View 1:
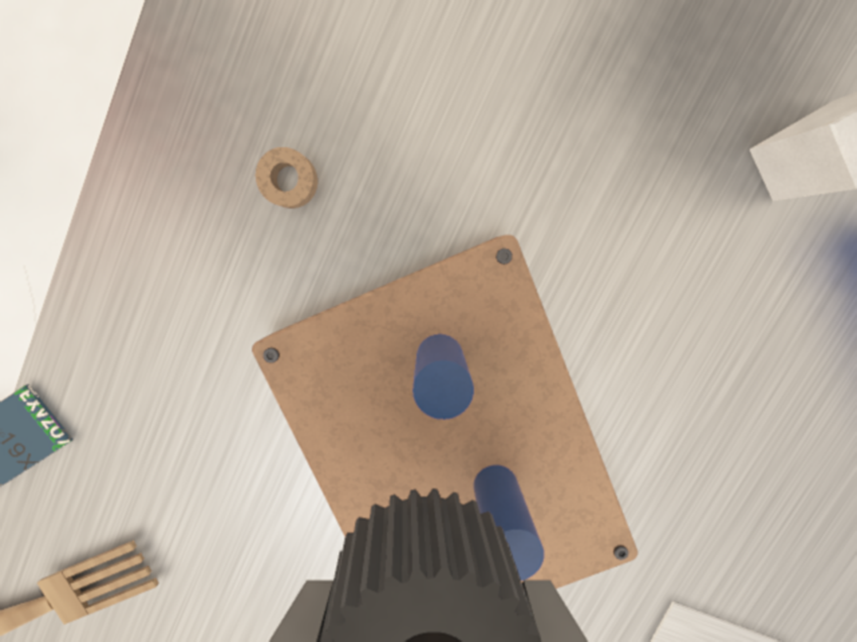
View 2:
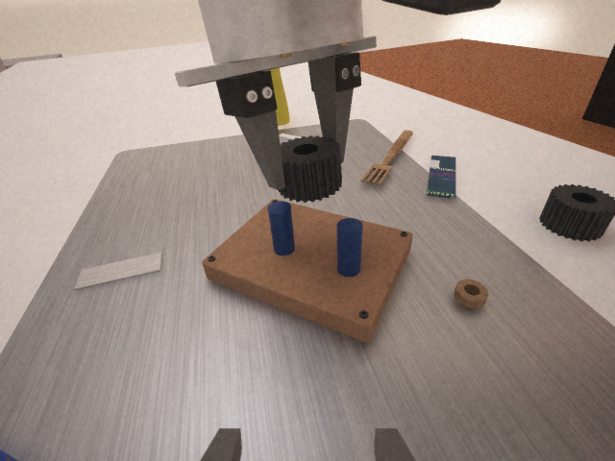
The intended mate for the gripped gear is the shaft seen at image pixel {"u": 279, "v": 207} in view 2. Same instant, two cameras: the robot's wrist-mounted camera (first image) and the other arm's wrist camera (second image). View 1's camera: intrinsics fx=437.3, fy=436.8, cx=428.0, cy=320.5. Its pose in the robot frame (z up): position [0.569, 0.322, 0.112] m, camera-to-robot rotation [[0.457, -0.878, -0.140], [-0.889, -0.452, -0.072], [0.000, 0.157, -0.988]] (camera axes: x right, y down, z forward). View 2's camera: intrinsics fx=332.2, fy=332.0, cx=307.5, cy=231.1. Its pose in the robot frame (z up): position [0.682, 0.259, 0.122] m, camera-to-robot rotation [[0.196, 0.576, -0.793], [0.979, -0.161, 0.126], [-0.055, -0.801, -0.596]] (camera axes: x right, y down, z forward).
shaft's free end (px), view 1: (515, 555)
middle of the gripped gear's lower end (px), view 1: (425, 567)
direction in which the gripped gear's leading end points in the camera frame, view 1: [-0.05, -0.18, 0.98]
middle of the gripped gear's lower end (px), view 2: (310, 185)
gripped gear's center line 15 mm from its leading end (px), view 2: (307, 162)
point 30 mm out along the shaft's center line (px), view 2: (273, 160)
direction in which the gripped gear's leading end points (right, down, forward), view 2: [0.11, 0.79, 0.60]
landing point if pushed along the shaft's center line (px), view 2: (310, 196)
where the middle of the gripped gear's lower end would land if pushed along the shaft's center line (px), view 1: (425, 545)
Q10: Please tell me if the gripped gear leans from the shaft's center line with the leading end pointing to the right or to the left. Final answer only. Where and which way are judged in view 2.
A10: right
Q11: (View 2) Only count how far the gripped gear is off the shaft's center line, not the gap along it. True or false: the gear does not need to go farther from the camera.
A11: True
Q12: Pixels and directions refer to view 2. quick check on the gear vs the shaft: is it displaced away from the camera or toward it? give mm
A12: away from the camera, 9.9 mm
